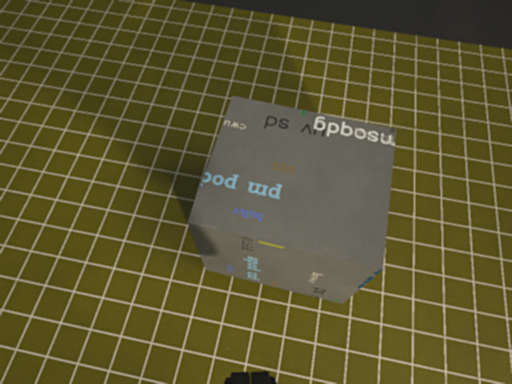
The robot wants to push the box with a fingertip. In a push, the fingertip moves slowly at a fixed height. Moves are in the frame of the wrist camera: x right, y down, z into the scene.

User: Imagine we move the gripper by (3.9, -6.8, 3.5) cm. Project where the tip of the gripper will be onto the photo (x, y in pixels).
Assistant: (332, 201)

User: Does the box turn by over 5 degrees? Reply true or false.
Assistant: true
